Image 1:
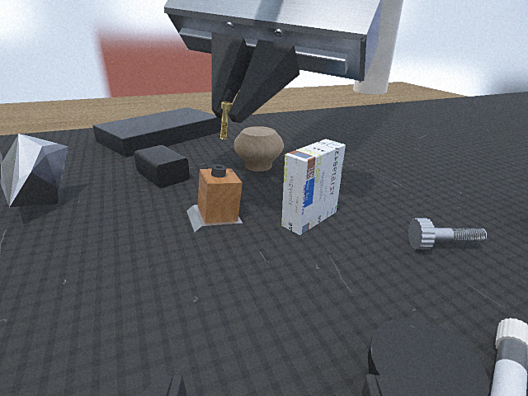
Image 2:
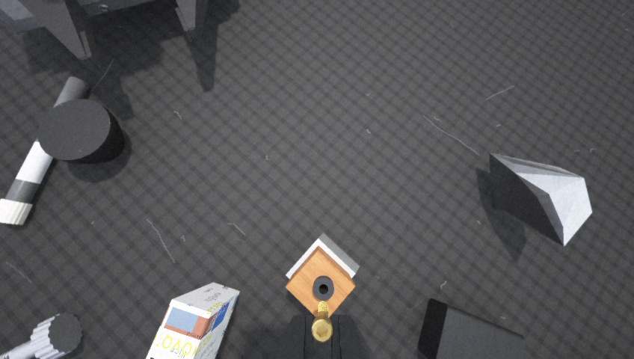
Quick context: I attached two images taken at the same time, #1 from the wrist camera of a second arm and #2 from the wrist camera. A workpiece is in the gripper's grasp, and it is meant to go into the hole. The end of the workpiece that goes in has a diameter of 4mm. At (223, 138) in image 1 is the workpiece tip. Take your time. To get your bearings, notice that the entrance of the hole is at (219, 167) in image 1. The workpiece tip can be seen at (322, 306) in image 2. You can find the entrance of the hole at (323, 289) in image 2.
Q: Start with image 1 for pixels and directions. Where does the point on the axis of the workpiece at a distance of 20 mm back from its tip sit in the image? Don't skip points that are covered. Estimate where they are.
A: (226, 106)

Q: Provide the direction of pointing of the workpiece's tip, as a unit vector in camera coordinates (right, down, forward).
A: [-0.15, 0.89, 0.43]

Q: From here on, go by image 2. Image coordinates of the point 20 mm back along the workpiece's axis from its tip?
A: (322, 327)

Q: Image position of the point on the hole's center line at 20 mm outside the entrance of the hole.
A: (323, 302)

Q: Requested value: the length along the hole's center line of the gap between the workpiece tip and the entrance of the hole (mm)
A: 19 mm

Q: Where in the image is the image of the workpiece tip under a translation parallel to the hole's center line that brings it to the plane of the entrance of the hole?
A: (322, 292)

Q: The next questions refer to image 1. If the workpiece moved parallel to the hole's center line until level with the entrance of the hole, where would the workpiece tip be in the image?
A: (220, 166)

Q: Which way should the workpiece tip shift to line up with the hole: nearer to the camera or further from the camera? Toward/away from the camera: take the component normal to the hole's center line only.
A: Nearer

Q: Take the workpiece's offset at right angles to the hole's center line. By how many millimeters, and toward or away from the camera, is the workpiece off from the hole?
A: 1 mm away from the camera.

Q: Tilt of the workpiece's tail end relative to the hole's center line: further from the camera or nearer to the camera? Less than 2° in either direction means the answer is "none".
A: none

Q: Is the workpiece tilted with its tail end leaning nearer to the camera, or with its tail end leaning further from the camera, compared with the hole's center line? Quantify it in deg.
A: Nearer, 0.3°
